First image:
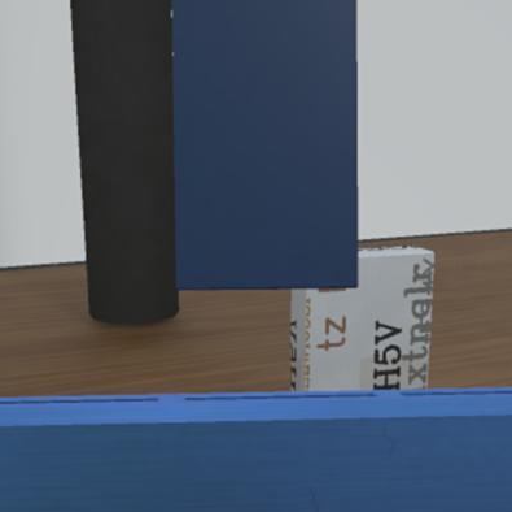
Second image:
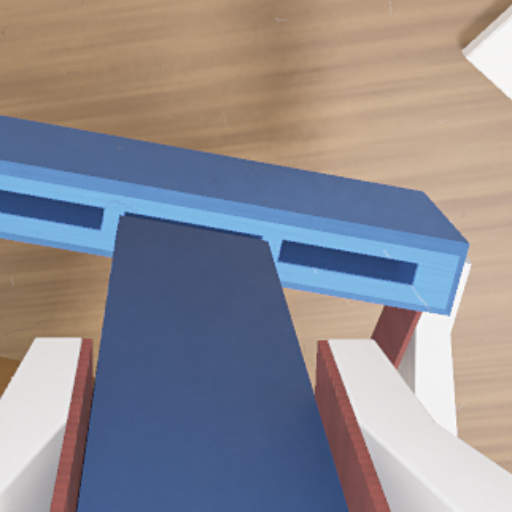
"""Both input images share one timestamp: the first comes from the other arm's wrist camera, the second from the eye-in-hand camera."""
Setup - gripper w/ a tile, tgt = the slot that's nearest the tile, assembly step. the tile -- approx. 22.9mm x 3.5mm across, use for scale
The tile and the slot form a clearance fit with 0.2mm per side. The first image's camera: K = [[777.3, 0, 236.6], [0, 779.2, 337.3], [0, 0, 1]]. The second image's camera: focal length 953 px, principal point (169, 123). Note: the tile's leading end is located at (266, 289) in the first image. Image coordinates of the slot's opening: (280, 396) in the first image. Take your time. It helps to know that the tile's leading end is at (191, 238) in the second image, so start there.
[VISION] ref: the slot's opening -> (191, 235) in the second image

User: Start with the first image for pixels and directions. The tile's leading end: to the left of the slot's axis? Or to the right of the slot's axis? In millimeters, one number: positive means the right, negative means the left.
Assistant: -1.6

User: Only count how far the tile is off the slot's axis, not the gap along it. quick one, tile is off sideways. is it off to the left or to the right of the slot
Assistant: to the left

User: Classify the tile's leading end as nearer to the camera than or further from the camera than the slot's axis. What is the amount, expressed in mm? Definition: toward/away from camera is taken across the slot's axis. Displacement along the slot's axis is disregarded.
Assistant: further, 4.0 mm

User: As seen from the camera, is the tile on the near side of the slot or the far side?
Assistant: far

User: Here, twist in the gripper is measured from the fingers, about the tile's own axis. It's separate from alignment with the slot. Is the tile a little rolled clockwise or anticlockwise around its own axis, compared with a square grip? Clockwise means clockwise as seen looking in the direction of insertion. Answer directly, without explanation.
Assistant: clockwise

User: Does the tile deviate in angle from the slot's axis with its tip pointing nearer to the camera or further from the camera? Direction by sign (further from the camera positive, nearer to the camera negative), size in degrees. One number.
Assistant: 0

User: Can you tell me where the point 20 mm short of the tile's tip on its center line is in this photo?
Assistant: (265, 130)

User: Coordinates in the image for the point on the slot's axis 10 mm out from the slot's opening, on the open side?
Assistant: (279, 314)

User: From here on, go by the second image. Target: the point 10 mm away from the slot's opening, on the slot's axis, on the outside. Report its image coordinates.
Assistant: (193, 257)

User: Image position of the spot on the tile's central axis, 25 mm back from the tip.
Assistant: (197, 307)

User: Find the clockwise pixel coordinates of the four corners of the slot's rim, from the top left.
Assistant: (125, 212), (262, 236), (257, 258), (120, 234)

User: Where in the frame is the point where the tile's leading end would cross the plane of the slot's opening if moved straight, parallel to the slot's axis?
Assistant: (189, 210)

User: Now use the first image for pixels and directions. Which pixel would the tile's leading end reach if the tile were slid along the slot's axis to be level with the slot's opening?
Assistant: (267, 392)

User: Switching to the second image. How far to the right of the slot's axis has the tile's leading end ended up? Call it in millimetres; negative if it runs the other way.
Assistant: 0.0
